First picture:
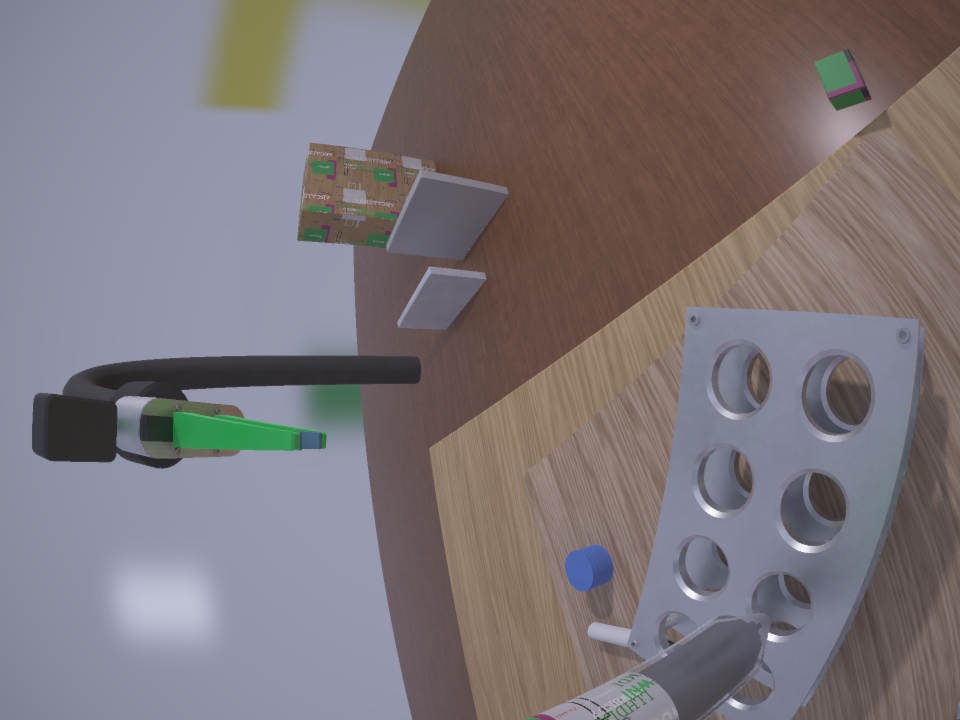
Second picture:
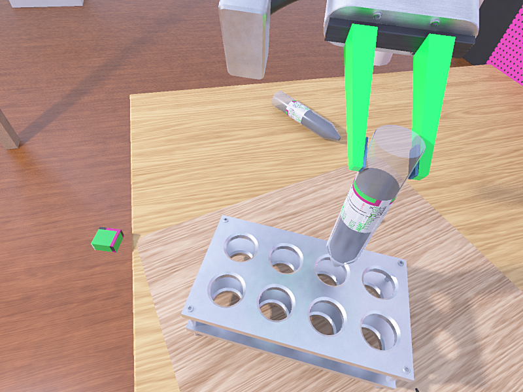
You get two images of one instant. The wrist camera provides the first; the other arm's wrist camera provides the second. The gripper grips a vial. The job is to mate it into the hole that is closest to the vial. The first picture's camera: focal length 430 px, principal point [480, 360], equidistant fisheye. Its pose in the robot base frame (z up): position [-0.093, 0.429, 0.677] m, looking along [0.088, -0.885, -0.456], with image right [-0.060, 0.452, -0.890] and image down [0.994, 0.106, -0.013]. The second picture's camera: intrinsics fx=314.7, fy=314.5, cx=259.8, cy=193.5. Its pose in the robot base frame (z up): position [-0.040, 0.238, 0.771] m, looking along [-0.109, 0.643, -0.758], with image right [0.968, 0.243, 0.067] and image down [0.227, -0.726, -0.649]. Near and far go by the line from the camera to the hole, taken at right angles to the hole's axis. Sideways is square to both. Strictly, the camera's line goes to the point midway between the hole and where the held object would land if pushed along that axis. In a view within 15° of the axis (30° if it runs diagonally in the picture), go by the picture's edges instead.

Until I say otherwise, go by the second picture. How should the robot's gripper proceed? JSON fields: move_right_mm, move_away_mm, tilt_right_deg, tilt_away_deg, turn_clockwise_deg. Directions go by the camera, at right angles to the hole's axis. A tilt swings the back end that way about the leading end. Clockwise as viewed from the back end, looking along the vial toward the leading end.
{"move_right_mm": -0.3, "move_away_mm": 0.3, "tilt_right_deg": 0, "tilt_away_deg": 0, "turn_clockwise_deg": 0}

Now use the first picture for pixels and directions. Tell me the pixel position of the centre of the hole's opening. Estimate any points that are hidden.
[778, 607]

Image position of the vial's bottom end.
[763, 621]

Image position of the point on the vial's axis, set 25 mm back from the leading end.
[728, 650]

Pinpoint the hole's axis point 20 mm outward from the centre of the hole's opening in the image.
[755, 629]

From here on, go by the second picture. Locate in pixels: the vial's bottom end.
[335, 263]

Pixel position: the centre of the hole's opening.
[332, 269]

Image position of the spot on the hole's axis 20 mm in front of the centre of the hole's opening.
[337, 258]

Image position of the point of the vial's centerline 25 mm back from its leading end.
[343, 248]

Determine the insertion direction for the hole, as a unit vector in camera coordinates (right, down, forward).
[-0.07, 0.65, 0.76]

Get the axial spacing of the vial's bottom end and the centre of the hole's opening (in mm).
13

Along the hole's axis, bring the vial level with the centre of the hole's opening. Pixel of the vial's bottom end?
[332, 270]

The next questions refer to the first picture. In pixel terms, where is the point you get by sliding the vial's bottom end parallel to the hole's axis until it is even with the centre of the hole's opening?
[777, 607]

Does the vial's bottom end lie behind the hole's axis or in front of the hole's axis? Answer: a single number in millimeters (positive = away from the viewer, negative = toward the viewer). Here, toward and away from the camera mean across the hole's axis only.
0
